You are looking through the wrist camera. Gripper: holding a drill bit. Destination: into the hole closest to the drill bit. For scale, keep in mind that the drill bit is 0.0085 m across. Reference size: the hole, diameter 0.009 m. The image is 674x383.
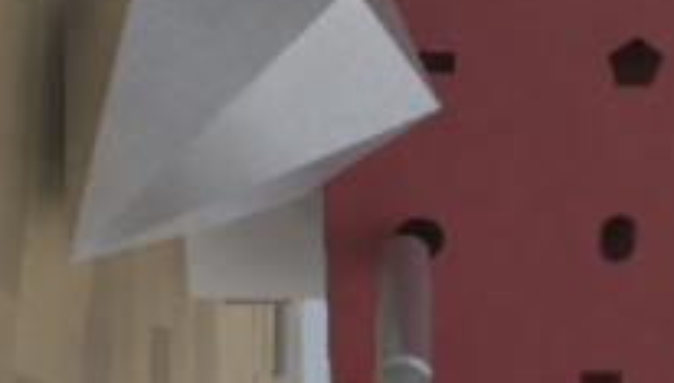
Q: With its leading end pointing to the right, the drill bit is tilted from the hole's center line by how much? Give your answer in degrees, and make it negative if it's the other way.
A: 1
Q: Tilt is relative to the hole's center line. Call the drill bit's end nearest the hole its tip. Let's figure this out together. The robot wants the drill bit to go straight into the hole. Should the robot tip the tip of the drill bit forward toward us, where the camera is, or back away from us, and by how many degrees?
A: Back away from us, 4 degrees.
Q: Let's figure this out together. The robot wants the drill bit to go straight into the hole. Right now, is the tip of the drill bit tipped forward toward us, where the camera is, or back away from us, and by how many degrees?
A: Forward toward us, 4 degrees.
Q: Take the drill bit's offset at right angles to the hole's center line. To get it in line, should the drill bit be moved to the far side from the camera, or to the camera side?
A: To the camera side, 1 mm.
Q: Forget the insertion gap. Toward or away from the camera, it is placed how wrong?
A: Too far away from the camera
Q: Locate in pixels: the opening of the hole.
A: (418, 239)
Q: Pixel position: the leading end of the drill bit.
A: (404, 252)
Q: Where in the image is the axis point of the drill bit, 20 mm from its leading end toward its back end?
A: (403, 326)
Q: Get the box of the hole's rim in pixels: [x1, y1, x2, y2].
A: [393, 217, 444, 261]
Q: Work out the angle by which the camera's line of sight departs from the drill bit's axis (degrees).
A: 36°
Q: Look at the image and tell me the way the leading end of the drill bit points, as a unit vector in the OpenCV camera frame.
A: [0.02, -0.52, 0.86]
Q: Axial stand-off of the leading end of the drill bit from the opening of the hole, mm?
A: 2 mm
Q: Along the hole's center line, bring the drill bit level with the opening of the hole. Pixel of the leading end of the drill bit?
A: (404, 245)
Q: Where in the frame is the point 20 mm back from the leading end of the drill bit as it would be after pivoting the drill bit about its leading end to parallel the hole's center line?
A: (404, 319)
